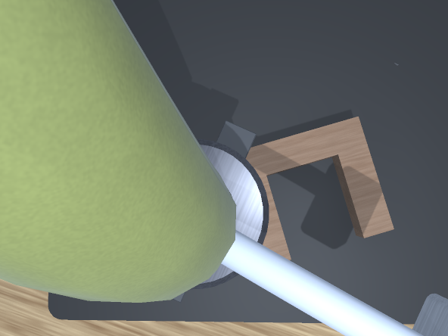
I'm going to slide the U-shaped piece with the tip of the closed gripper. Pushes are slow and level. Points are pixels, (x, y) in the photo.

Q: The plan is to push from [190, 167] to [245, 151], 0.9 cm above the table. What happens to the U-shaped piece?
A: It slides, and turns clockwise by about 10° (seen from above).
